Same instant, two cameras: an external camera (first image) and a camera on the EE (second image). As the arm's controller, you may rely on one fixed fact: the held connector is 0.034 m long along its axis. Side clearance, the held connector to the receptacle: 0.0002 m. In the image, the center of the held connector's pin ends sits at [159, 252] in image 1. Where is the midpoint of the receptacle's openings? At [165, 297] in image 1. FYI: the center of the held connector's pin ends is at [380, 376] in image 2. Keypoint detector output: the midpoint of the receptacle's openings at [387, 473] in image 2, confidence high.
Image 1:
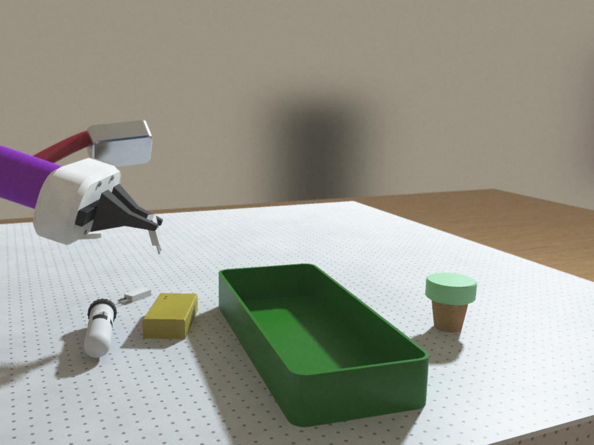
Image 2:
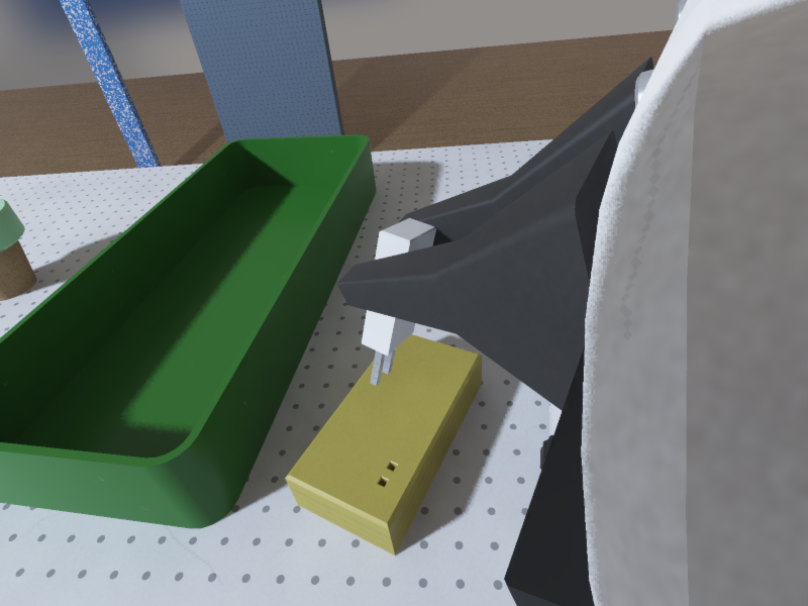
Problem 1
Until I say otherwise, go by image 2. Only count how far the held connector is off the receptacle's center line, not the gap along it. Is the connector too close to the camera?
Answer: Yes.

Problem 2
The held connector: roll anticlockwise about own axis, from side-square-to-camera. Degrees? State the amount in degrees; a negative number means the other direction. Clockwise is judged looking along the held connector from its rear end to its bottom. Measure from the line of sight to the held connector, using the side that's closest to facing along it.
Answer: -23.8

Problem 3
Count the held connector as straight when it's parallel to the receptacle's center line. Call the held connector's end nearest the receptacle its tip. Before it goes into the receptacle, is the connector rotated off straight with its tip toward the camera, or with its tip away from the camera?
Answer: It's rotated with its tip toward the camera.

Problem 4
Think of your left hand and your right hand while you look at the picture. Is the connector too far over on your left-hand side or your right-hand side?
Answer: It's too far over on the right-hand side.

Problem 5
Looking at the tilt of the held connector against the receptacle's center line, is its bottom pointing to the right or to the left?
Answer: Left

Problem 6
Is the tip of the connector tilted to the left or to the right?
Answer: The tip is tilted to the left.

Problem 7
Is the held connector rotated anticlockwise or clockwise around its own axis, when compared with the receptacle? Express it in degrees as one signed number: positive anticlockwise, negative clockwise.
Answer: -0.7
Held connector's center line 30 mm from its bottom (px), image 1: [151, 221]
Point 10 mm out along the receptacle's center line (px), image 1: [164, 286]
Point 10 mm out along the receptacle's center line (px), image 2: [383, 453]
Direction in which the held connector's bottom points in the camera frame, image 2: [-0.18, 0.86, 0.47]
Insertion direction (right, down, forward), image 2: [0.09, 0.77, 0.63]
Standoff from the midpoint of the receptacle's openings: 0.0408 m
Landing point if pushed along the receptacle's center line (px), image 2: [399, 477]
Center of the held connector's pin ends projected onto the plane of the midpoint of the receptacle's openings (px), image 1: [161, 297]
